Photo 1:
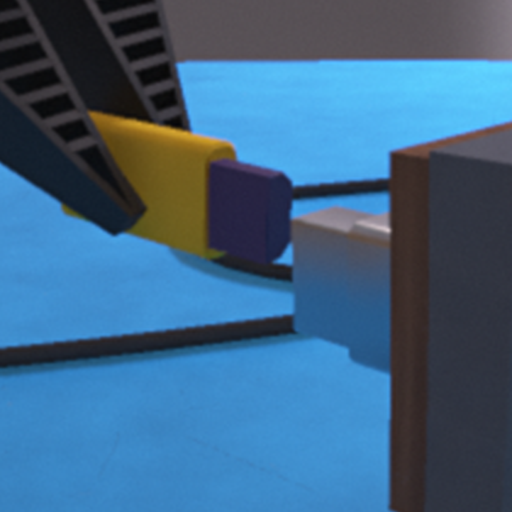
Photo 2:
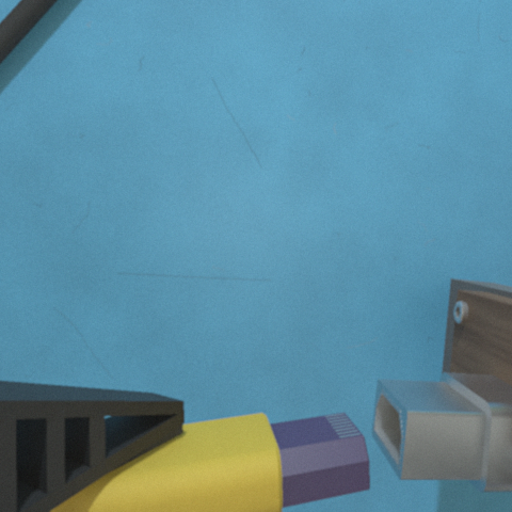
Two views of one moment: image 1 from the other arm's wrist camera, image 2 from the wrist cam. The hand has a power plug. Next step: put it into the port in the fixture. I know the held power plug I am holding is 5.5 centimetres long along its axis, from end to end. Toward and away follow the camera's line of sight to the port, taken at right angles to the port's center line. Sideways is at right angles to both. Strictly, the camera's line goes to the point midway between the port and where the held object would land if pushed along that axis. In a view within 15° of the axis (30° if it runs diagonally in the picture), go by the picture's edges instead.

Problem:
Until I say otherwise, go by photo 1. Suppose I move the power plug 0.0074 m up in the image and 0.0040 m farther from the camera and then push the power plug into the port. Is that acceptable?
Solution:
Not yet. That move goes the wrong way. Tilt the power plug's tail end 10° farther from the camera, pivoting on its tip. Move the power plug 0.0074 m down in the image and 0.0040 m farther from the camera. Then guide it straight in.
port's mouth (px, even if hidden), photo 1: (316, 268)
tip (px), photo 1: (280, 216)
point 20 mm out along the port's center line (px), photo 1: (242, 248)
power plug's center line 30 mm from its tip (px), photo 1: (160, 185)
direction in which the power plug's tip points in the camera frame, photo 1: [0.74, 0.19, -0.65]
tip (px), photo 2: (355, 445)
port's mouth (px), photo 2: (387, 424)
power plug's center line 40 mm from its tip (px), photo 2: (99, 490)
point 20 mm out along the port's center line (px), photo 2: (285, 421)
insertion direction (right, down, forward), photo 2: [0.96, 0.13, 0.24]
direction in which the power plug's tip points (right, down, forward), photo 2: [0.94, -0.01, 0.33]
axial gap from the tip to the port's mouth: 0.0084 m
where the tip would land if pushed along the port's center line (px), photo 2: (400, 445)
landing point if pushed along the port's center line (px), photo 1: (312, 224)
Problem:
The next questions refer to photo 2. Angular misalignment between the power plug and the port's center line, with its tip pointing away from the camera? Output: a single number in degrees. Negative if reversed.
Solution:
1
